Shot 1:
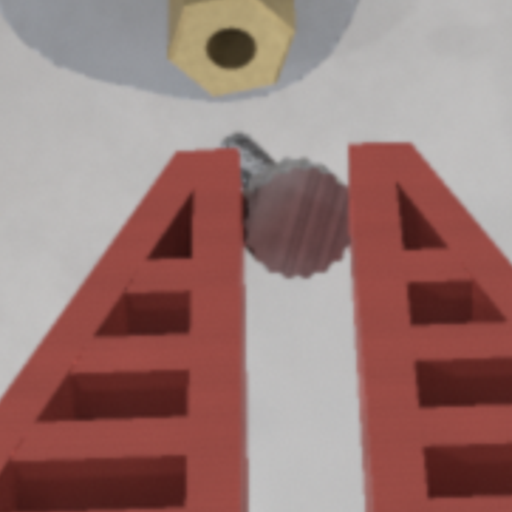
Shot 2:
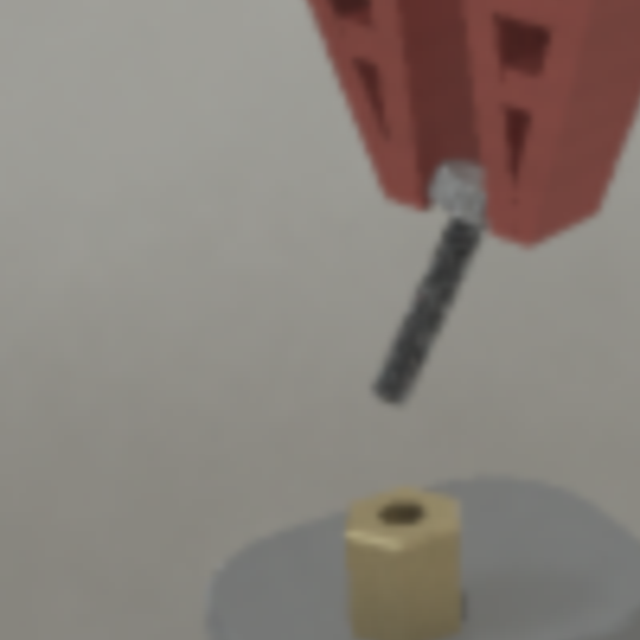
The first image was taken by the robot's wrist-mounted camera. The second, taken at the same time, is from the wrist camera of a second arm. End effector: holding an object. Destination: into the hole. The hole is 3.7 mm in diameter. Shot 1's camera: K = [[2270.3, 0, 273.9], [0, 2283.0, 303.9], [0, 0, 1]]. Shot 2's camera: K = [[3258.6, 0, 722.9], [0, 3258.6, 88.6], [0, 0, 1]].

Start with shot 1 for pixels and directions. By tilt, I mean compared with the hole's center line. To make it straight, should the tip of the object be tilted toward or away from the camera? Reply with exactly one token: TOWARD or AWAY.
TOWARD

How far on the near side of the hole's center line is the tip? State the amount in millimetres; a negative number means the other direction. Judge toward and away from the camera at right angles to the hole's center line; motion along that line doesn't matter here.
-1.2

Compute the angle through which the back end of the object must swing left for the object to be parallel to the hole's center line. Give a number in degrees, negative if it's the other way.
12.5
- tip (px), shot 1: (237, 152)
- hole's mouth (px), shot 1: (231, 48)
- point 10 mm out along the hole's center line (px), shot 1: (231, 136)
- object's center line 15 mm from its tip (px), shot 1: (290, 211)
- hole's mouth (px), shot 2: (402, 513)
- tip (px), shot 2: (388, 397)
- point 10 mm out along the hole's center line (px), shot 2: (396, 394)
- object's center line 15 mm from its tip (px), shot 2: (471, 216)
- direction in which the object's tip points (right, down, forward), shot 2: [-0.42, 0.89, 0.18]
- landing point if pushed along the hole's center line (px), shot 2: (394, 521)
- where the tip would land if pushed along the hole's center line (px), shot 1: (236, 61)

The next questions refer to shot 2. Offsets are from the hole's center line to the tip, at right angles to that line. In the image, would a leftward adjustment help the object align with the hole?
No

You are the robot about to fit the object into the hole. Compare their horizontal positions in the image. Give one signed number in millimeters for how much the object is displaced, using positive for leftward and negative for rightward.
+0.6 mm
